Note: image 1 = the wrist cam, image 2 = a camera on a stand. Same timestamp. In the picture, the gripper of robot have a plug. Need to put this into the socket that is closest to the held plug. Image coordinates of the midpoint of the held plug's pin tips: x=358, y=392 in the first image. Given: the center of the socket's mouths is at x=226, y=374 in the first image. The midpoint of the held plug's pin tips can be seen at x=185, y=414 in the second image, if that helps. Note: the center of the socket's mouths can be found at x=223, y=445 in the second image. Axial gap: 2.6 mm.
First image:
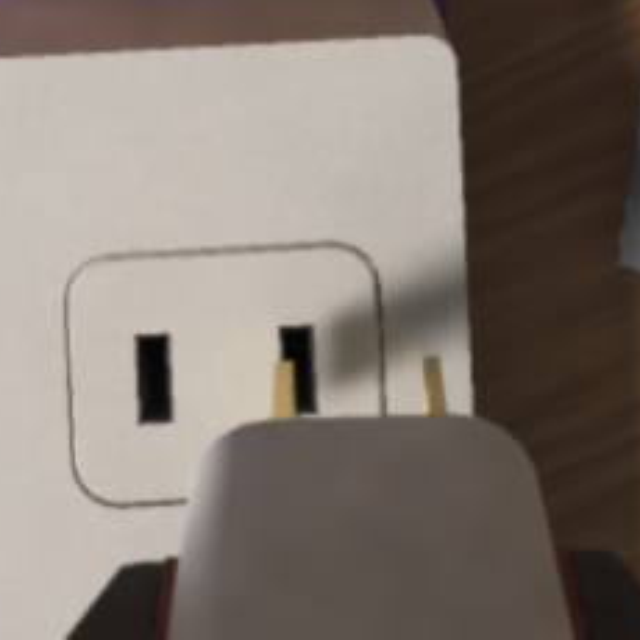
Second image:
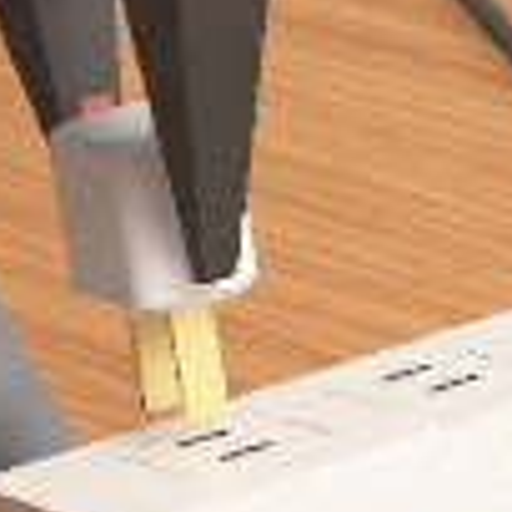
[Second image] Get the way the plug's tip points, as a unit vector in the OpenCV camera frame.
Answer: [0.15, 0.95, 0.28]
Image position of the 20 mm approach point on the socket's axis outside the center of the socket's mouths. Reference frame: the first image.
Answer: x=218, y=536
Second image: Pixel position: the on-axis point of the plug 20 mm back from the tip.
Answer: x=162, y=274
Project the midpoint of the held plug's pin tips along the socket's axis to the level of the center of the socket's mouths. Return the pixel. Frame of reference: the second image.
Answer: x=189, y=432
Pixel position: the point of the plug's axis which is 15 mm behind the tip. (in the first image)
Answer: x=363, y=516
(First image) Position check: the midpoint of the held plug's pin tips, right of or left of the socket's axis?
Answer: Right
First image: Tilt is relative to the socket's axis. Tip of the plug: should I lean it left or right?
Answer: Left.
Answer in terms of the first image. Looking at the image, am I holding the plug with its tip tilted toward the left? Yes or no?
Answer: No
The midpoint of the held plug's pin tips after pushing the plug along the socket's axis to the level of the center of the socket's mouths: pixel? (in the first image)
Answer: x=356, y=374
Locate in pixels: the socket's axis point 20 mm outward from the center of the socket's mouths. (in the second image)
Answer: x=195, y=302
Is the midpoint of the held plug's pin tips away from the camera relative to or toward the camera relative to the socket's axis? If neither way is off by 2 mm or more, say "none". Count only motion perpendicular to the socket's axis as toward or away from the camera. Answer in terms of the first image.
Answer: none
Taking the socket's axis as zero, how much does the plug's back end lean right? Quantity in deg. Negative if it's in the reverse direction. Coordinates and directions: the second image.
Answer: 2
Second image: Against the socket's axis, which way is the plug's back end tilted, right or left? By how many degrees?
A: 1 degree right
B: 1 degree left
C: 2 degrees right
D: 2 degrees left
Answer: C
